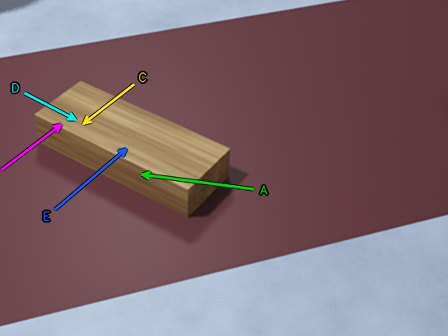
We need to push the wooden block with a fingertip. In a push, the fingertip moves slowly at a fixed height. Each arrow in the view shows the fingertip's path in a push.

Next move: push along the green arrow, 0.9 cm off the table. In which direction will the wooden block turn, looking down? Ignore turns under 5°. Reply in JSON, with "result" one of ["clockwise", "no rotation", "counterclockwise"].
{"result": "clockwise"}
